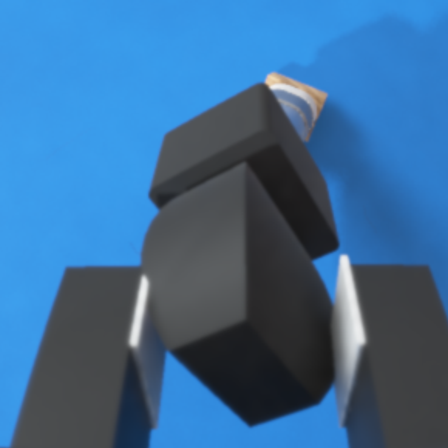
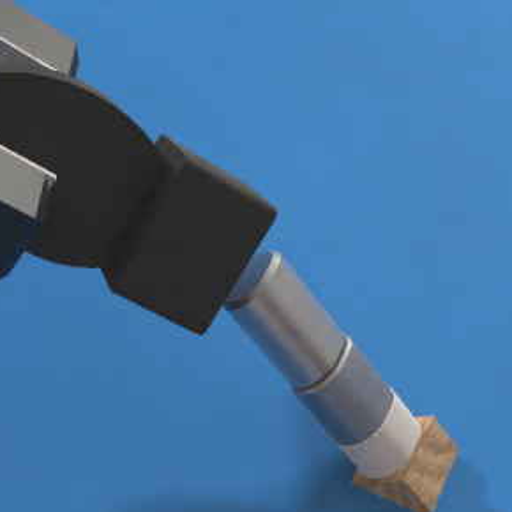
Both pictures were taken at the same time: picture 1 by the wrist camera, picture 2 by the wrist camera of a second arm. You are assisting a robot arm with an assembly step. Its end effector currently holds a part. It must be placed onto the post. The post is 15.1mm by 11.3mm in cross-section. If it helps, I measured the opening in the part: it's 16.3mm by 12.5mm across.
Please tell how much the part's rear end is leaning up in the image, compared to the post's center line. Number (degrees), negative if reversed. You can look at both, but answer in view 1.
-16
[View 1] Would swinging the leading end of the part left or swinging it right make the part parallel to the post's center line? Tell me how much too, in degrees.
right, 10°
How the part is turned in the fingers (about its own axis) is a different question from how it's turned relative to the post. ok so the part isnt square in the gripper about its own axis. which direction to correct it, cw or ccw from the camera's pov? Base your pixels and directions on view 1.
cw
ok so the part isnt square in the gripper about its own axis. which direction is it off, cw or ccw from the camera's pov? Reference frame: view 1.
ccw
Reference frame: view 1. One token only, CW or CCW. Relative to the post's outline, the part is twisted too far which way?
CW
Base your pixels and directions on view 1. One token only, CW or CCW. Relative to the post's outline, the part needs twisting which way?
CCW
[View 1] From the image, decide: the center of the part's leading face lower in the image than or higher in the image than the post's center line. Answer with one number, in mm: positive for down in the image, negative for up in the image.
+2
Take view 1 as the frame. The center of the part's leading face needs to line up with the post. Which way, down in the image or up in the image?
up
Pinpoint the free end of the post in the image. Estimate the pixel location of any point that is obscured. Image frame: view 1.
(256, 145)
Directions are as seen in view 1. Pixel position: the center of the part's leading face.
(247, 160)
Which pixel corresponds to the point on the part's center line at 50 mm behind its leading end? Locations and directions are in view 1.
(248, 375)
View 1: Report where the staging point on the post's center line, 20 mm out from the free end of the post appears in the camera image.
(234, 170)
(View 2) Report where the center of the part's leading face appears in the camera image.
(224, 258)
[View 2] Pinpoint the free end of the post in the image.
(248, 276)
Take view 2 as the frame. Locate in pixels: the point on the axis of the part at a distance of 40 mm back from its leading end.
(31, 153)
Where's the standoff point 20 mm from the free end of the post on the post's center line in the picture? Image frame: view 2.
(182, 196)
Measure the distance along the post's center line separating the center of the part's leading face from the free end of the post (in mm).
5 mm
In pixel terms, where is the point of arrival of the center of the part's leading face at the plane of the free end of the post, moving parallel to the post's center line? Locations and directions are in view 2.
(240, 278)
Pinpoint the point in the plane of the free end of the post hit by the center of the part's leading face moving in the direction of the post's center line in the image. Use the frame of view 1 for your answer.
(252, 154)
